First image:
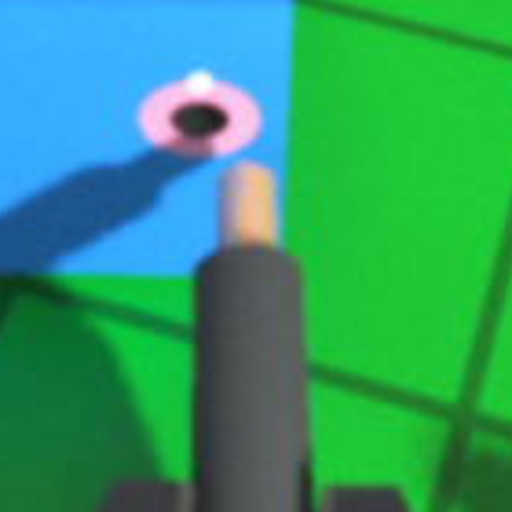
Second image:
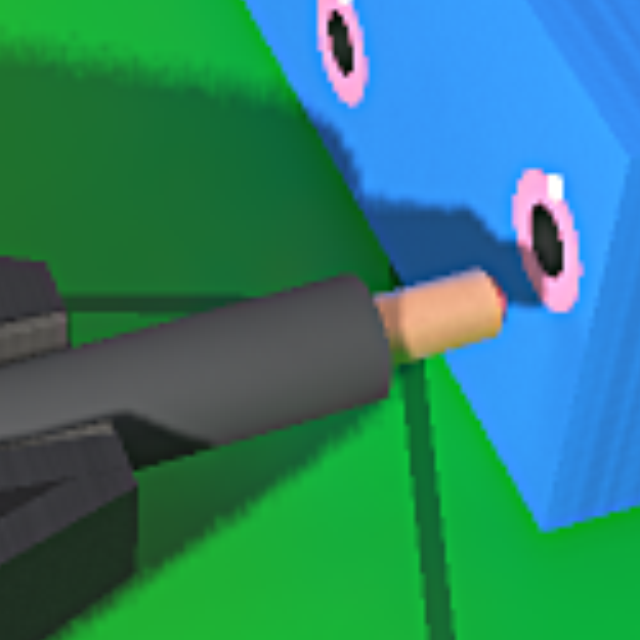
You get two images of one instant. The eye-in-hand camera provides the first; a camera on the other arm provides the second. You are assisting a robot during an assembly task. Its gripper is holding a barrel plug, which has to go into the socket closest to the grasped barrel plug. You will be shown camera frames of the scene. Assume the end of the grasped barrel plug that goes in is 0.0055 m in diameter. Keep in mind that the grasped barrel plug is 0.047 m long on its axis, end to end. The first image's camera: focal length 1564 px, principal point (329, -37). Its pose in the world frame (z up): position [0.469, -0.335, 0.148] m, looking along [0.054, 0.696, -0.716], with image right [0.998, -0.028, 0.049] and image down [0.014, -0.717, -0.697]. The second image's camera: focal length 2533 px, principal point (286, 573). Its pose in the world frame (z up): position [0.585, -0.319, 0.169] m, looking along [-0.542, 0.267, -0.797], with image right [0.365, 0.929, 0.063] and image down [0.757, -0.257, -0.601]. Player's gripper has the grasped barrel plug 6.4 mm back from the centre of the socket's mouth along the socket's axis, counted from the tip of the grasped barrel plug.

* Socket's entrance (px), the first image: (199, 119)
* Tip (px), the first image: (244, 174)
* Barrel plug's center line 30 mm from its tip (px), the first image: (252, 475)
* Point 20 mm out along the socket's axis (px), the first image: (192, 298)
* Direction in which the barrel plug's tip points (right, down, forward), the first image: [-0.06, -0.72, 0.70]
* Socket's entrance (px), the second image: (546, 241)
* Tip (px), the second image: (494, 300)
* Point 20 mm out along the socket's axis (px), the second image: (309, 299)
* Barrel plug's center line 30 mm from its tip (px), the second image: (128, 402)
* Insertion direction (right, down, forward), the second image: [0.93, -0.26, 0.27]
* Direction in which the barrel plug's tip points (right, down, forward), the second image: [0.92, -0.28, 0.29]
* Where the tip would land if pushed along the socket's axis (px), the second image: (570, 281)
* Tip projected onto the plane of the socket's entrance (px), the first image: (245, 121)
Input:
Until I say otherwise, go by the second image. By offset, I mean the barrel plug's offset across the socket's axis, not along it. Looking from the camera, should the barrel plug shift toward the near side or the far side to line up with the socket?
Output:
Far side
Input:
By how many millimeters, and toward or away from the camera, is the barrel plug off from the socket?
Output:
2.7 mm toward the camera.
